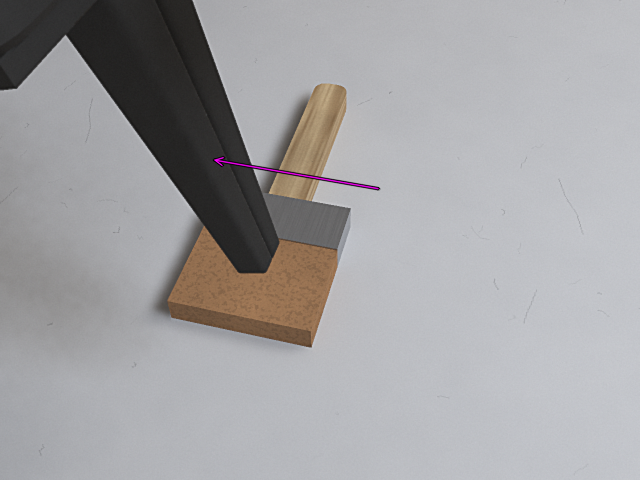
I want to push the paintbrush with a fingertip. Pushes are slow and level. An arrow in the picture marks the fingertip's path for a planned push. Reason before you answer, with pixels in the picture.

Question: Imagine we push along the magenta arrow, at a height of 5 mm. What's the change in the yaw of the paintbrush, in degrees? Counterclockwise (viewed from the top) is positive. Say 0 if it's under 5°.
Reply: Center of mass: [281, 220]
Path: [378, 188] to [215, 160]
Looking along the push, its line passes 33 mm right of the center of mass.
Pushing on the right turns it counterclockwise.
Answer: 43
